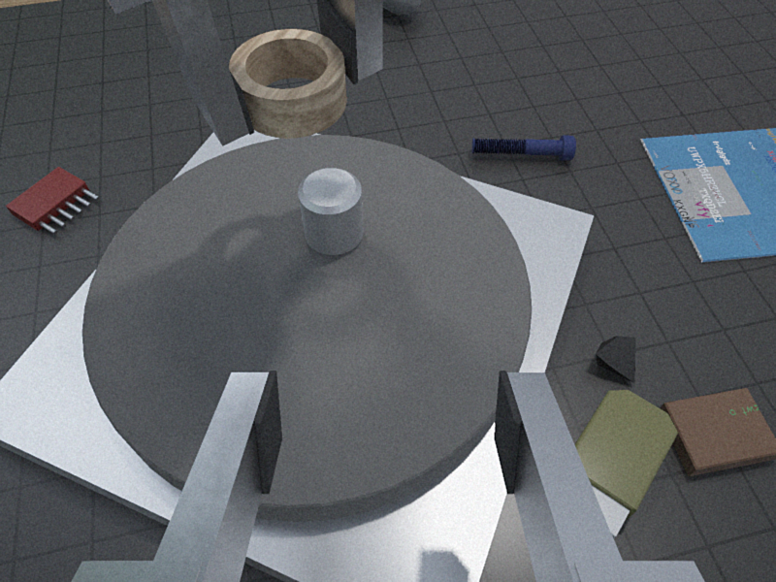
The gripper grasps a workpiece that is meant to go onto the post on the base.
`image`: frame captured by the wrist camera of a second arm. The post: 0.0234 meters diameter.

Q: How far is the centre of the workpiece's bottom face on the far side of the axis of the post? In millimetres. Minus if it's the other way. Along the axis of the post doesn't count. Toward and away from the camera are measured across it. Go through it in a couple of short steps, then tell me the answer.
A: Bottom at (292, 102), post at (329, 186)
Gap along the axis ≈ 36.2 mm
Pushed straight on, it lands at (304, 182)
Its miss has a component of 6.7 px farther from the camera
Scale that way ≈ 1.97 px/mm
Offset = 6.7 / 1.97 = 3.4 mm
Answer: 3.4
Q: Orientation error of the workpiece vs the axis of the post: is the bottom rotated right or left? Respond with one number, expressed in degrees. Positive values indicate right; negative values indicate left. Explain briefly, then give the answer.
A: Bottom at (292, 102)
10 mm back along its center line: (288, 75)
If it were straight, that would be at (288, 75)
The difference has a component of 0.0 px left
At about 3.28 px/mm, that's 0.0 / 3.28 = 0.0 mm
Its tail end leans asin(0.0 / 10) = 0° that way
Answer: 0
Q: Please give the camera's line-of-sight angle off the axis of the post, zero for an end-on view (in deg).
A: 44
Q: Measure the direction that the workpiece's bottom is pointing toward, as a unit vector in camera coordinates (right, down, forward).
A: [0.00, 0.57, 0.82]
